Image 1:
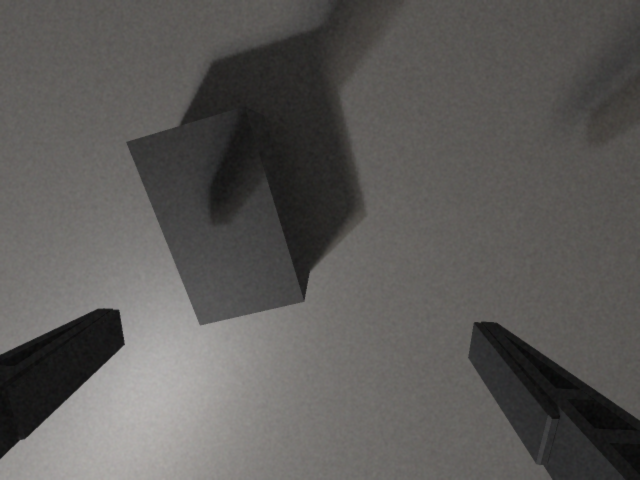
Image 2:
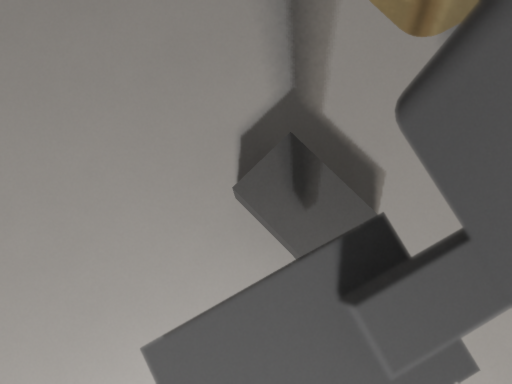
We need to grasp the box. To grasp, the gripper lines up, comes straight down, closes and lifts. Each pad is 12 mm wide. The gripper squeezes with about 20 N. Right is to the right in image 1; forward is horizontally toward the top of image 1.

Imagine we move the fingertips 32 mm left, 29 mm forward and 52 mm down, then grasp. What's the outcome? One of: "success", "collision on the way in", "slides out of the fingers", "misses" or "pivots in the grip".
success

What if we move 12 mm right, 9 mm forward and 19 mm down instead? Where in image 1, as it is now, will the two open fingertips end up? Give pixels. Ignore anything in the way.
[186, 275] and [485, 284]

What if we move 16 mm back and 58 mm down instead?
[202, 293] and [416, 301]
